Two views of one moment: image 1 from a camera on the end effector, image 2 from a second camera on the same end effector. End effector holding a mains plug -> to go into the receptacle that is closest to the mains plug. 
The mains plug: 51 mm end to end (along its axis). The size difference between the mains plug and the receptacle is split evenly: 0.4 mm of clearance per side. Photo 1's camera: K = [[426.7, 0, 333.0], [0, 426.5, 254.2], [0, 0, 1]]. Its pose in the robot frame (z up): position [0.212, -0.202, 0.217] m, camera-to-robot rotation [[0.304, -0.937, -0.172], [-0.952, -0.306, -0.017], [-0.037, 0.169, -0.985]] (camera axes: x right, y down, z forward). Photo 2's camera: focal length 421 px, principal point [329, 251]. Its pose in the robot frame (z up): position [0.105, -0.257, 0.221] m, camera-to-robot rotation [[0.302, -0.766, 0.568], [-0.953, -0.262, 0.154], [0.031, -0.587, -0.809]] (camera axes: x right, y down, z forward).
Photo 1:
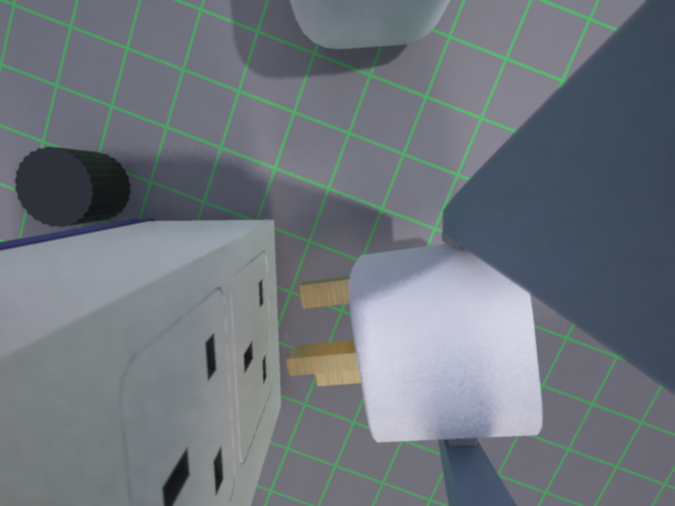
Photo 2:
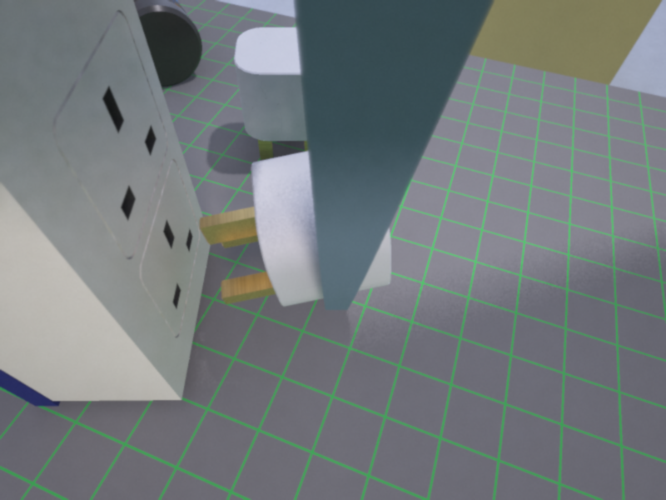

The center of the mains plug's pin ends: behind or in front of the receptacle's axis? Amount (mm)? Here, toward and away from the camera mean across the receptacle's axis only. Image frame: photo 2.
In front, 1 mm
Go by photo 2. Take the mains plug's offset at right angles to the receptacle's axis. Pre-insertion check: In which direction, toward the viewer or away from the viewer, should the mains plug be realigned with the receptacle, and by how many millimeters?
Away from the viewer, 1 mm
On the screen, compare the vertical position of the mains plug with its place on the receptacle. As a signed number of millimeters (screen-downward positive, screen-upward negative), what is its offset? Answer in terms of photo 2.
-1 mm
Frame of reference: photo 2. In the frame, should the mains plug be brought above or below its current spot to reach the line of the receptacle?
Below
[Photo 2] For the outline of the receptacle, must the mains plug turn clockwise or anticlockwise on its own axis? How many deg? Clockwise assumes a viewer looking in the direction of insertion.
0°
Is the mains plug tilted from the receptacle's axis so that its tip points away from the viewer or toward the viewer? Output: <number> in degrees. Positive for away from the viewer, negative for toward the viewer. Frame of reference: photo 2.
1
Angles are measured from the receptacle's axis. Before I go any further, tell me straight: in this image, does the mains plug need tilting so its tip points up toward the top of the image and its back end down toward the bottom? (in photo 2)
Yes
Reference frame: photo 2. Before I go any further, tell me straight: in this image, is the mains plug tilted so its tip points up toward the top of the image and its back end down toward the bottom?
No
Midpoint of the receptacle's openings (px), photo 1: [255, 344]
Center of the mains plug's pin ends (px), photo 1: [299, 347]
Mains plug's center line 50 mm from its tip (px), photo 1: [510, 328]
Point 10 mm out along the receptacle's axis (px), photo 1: [294, 344]
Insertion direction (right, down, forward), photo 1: [-1.00, 0.01, 0.04]
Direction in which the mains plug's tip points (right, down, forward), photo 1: [-0.97, 0.13, 0.20]
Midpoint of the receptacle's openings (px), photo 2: [175, 249]
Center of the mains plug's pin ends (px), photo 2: [212, 246]
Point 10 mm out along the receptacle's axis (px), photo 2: [208, 249]
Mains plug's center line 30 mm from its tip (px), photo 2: [308, 227]
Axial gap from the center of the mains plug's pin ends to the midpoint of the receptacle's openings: 11 mm
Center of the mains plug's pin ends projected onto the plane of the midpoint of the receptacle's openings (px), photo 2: [174, 246]
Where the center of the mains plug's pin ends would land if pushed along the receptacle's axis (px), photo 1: [253, 347]
